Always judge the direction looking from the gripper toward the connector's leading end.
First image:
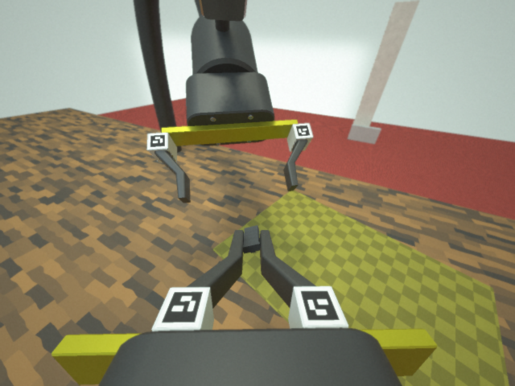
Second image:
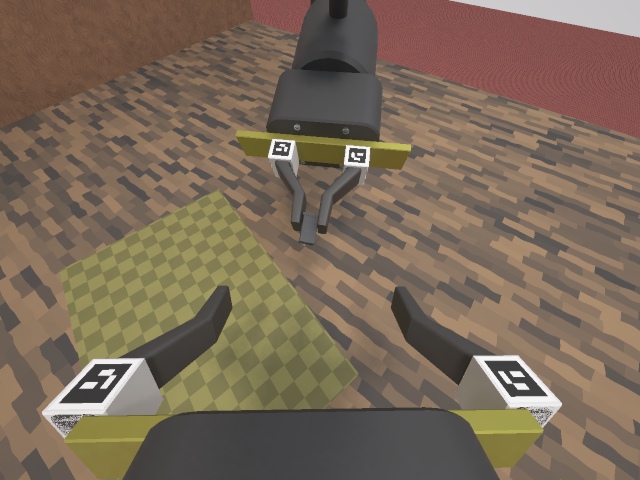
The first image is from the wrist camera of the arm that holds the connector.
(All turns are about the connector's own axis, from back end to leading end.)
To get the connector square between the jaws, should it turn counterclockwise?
No
